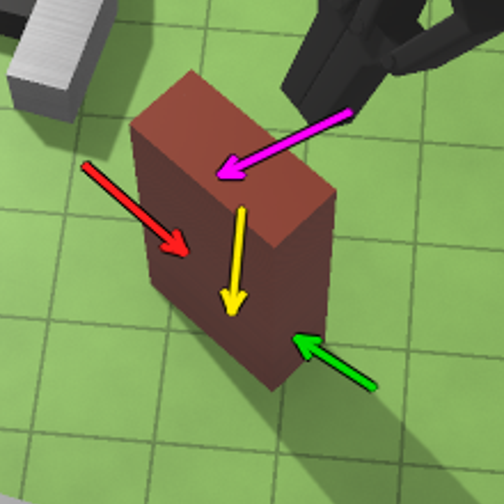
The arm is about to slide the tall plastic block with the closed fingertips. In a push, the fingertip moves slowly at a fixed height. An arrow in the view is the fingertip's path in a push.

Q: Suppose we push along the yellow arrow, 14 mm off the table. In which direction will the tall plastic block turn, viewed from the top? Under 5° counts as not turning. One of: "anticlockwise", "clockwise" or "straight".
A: anticlockwise
